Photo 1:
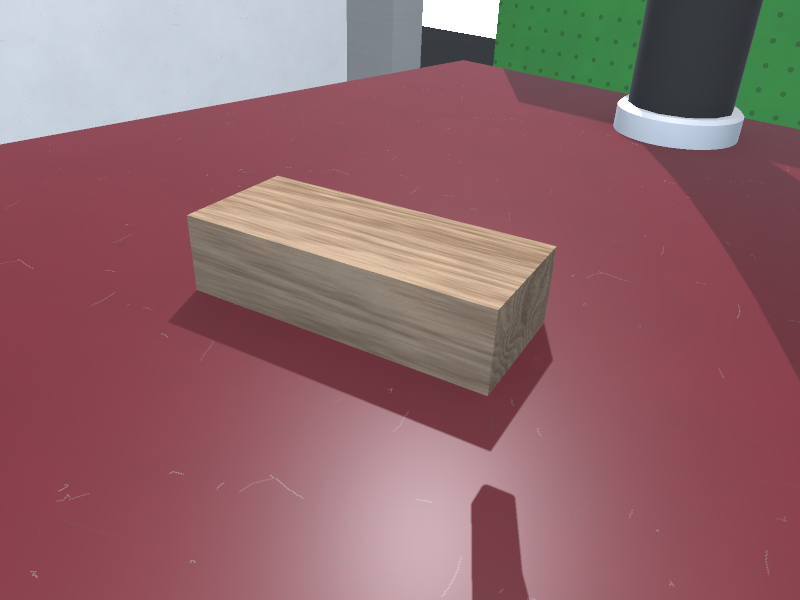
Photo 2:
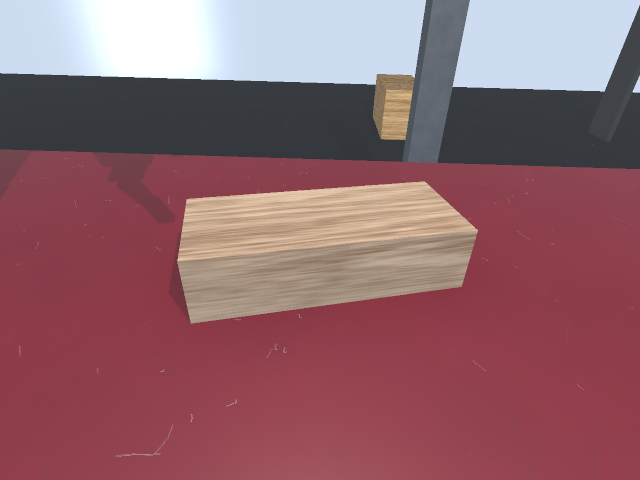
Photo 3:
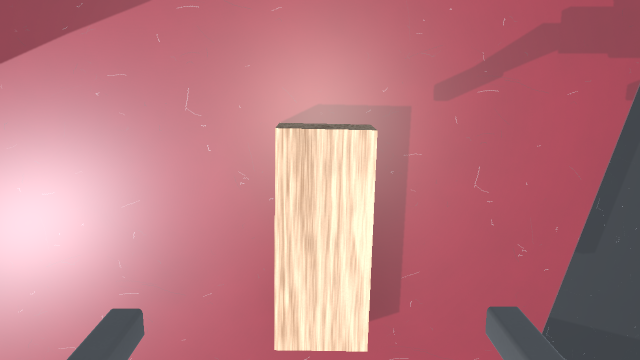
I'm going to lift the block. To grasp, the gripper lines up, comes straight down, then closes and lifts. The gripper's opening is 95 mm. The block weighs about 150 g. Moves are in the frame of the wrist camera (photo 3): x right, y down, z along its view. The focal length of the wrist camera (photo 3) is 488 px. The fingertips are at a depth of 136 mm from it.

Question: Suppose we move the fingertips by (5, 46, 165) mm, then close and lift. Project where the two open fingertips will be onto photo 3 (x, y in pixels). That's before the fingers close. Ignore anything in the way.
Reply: (248, 318) and (402, 318)

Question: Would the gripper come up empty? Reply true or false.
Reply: false

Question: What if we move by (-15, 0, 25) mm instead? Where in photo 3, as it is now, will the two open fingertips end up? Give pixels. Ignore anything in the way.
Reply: (125, 300) and (413, 298)

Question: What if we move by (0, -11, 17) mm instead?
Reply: (163, 272) and (467, 271)
